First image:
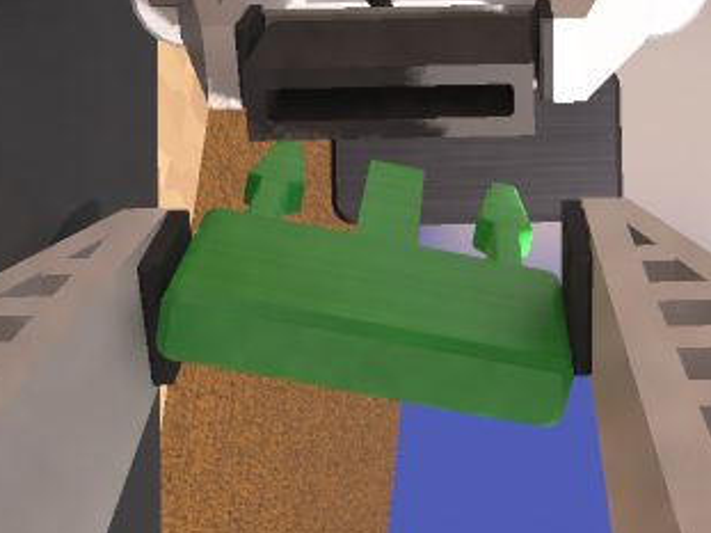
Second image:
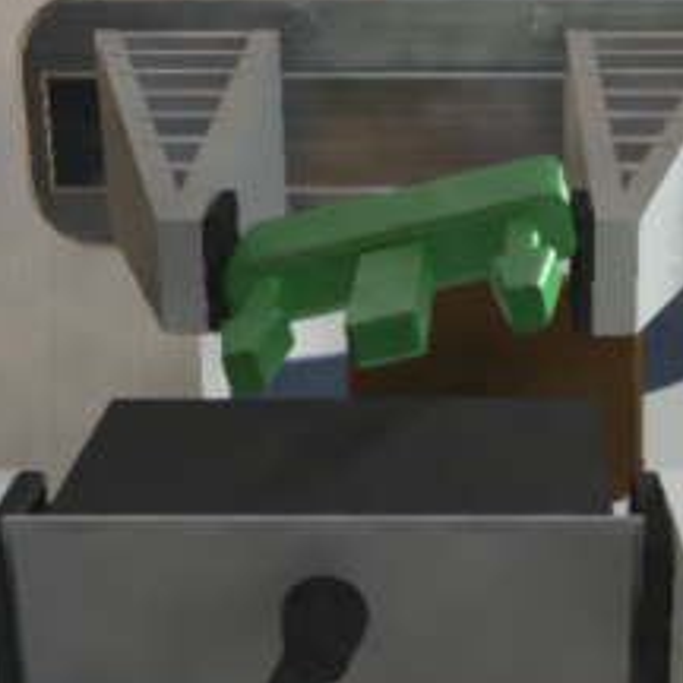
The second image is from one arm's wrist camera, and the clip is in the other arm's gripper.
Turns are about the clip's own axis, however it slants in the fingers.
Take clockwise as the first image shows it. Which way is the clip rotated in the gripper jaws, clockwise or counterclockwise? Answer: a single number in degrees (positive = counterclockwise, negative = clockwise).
-13

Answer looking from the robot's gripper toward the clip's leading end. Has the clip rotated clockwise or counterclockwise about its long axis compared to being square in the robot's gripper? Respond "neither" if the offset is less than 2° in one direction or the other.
Clockwise

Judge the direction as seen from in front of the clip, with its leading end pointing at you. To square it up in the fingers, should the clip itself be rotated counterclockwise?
No

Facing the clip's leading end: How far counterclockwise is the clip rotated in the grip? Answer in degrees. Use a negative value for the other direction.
13
